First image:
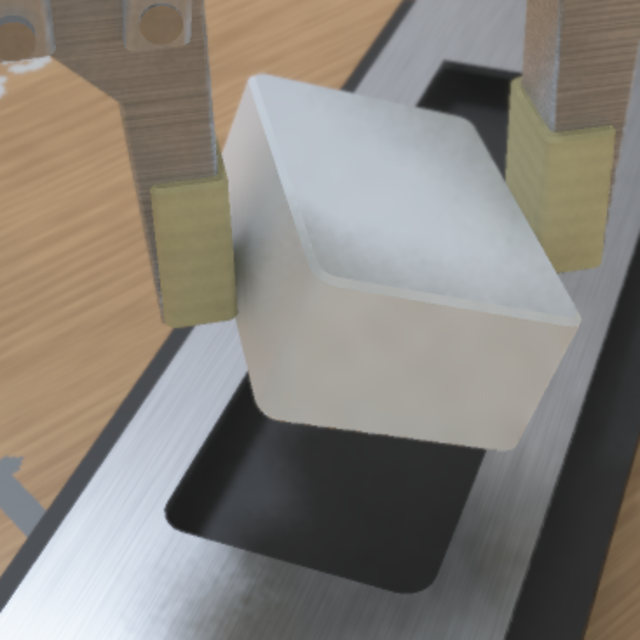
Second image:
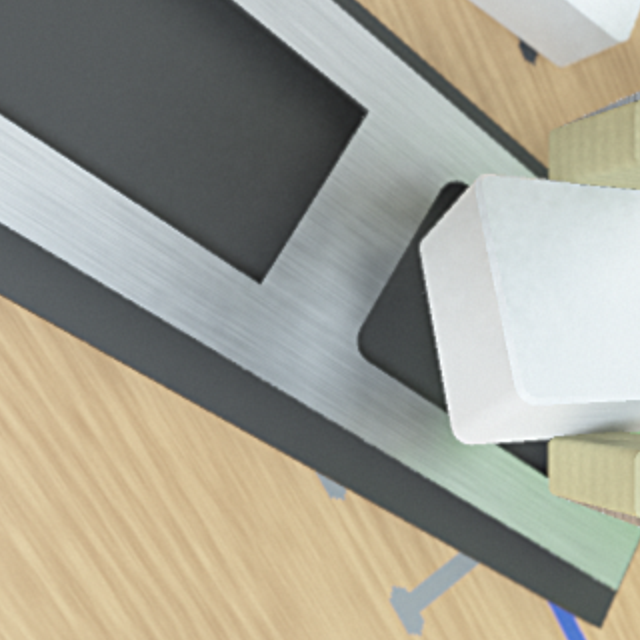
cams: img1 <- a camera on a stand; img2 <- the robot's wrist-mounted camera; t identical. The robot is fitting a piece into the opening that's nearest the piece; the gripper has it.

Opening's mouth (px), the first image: (354, 426)
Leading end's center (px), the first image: (349, 316)
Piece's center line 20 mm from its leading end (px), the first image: (404, 188)
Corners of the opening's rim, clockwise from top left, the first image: (297, 288), (530, 340), (427, 601), (153, 524)
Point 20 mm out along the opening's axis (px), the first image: (352, 312)
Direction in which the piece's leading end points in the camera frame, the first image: [-0.33, 0.82, 0.46]
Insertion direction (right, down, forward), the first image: [0.03, 0.82, 0.58]
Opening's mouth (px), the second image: (508, 335)
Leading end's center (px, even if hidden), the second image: (564, 336)
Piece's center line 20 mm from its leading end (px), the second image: (638, 286)
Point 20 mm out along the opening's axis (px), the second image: (574, 335)
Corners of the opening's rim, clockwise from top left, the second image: (451, 170), (638, 324), (560, 487), (347, 349)
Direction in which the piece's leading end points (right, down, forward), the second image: [-0.47, 0.36, 0.80]
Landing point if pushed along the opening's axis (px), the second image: (503, 336)
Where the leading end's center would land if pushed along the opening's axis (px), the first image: (351, 421)
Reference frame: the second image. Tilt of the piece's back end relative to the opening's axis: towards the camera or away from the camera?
Towards
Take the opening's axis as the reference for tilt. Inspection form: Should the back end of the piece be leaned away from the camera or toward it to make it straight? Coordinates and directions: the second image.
The back end should be leaned 2° away from the camera.
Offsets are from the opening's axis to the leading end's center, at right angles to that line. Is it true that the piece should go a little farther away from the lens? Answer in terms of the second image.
Yes
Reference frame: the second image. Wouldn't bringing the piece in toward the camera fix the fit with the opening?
No
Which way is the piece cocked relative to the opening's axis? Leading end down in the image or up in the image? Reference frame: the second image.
Down
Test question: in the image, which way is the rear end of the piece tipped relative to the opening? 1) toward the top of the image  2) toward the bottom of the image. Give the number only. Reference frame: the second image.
1
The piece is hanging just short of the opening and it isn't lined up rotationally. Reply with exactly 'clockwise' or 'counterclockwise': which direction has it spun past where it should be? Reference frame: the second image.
counterclockwise
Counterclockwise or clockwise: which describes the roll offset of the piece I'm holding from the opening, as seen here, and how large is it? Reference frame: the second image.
Counterclockwise, 32°.
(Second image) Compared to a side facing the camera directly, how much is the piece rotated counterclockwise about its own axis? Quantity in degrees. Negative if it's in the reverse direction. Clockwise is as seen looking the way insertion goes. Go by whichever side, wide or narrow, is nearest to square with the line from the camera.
-28
